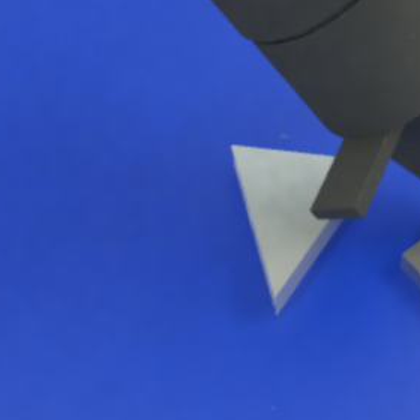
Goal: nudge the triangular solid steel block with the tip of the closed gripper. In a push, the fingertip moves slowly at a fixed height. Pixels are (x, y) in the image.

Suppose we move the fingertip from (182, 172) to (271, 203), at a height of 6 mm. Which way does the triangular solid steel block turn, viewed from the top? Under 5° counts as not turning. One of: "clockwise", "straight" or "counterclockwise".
clockwise
